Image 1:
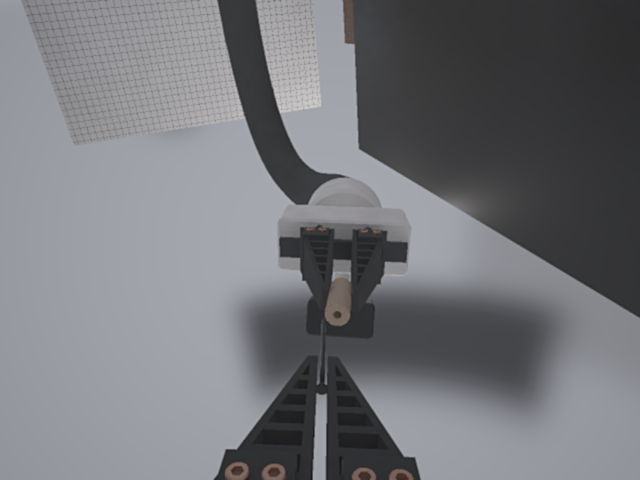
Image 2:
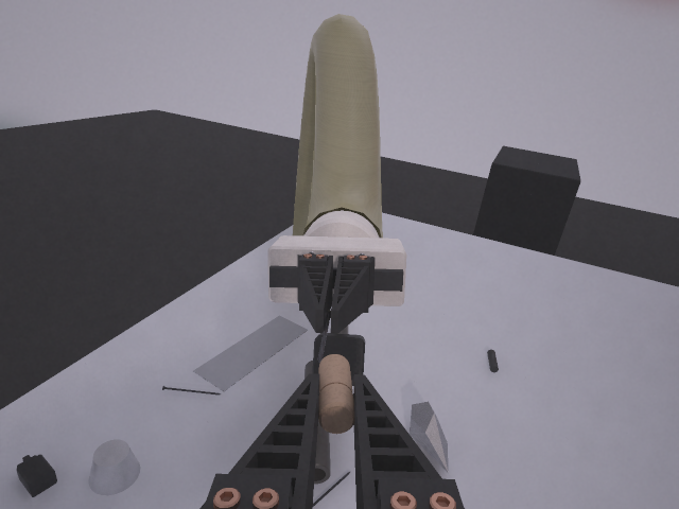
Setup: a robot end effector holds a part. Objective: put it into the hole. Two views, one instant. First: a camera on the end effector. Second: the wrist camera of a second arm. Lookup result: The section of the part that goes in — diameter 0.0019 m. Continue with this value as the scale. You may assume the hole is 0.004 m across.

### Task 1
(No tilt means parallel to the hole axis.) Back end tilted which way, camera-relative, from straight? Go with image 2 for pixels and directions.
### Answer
Away from the camera.
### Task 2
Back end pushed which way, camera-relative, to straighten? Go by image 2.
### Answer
Toward the camera.
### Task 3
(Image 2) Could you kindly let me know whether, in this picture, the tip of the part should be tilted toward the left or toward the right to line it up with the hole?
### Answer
The tip should be tilted toward the right.
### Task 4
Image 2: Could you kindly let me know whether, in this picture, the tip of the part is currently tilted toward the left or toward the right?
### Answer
The tip is tilted toward the left.
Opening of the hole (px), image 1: (337, 315)
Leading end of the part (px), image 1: (324, 318)
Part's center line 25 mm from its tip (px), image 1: (323, 344)
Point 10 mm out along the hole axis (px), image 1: (335, 325)
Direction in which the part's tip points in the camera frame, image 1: [0.03, -0.27, 0.96]
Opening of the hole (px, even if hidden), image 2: (334, 367)
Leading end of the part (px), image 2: (319, 362)
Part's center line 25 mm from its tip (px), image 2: (324, 338)
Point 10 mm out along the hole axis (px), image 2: (333, 355)
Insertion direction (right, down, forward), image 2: [0.03, 0.28, -0.96]
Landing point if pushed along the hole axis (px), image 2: (319, 369)
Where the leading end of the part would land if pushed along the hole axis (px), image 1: (325, 312)
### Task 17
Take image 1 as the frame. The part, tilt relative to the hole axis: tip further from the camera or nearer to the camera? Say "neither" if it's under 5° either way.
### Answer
neither
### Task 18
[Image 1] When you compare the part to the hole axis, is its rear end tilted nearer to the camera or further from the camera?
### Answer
Nearer
